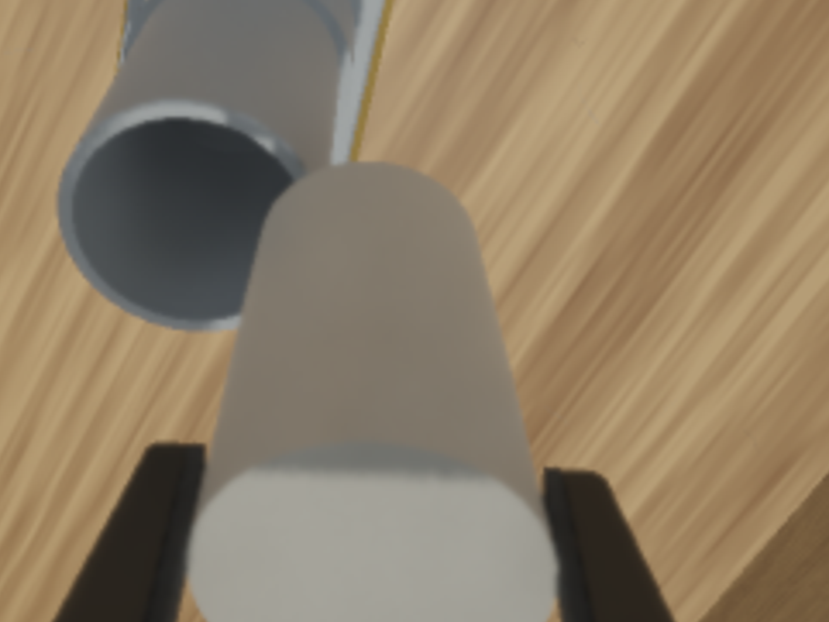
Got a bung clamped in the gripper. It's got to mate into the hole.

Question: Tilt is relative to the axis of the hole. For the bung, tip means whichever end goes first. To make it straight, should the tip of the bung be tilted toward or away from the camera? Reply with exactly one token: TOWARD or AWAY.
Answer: AWAY
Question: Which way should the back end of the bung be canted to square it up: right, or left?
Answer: It should be canted left.
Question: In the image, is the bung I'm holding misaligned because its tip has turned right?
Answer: No
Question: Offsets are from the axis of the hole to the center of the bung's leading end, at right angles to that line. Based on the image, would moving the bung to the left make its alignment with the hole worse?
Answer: No
